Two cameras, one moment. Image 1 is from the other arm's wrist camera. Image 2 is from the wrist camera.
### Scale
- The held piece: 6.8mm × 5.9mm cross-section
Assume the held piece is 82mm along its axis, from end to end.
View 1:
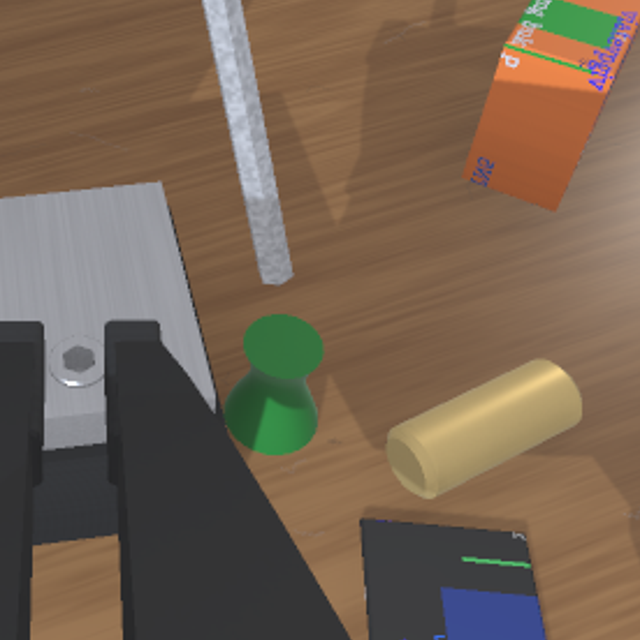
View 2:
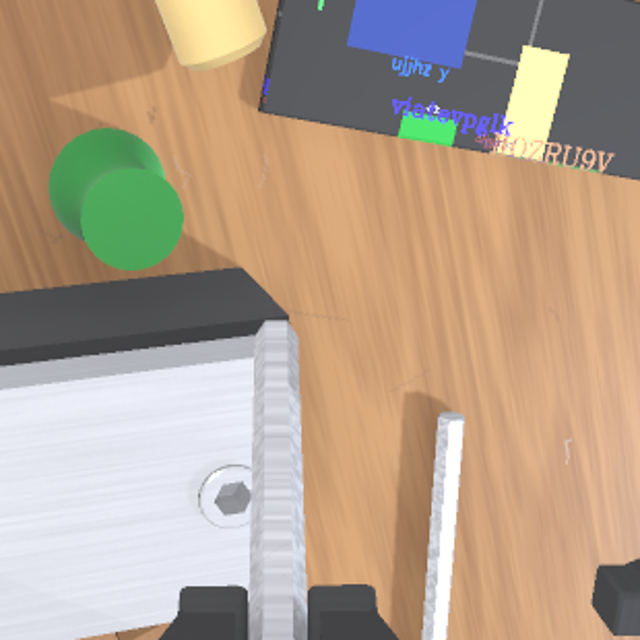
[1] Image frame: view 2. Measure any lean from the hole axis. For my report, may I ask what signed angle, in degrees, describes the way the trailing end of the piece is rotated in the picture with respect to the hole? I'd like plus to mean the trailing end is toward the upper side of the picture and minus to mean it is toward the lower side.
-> -11.7°
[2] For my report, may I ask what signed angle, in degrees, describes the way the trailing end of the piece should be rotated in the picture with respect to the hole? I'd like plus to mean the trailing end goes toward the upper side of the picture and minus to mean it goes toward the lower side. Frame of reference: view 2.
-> +11.7°
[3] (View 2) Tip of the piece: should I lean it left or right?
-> Left.
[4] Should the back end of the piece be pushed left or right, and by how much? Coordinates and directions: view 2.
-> Right, 15.5°
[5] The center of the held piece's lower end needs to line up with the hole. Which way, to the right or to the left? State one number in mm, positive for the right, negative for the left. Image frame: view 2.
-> -1.9
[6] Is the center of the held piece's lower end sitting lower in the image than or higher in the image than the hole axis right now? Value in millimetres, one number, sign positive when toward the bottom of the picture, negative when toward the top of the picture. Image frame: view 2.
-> -39.4
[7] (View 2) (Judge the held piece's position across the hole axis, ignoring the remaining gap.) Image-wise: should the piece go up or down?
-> Down
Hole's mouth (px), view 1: (78, 359)
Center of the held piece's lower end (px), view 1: (276, 276)
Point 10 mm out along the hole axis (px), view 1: (77, 330)
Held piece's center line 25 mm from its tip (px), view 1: (254, 168)
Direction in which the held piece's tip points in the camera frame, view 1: [0.25, 0.84, 0.49]
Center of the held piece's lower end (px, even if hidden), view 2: (276, 335)
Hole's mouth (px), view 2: (233, 498)
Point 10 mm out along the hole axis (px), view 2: (247, 522)
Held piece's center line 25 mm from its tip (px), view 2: (276, 425)
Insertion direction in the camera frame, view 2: [-0.29, -0.38, 0.88]
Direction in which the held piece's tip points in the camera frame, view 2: [-0.02, -0.57, 0.82]
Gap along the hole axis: 23.5 mm
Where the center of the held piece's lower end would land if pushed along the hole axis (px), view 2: (239, 294)
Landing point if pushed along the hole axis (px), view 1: (264, 348)
